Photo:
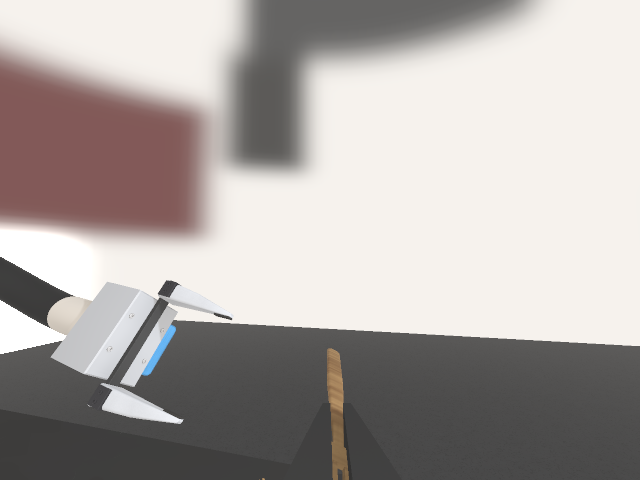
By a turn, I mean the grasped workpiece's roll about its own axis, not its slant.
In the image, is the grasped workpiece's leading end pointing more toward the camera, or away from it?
Away
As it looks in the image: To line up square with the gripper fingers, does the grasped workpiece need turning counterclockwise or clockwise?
Counterclockwise
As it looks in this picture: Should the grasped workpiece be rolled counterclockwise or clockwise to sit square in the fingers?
Counterclockwise
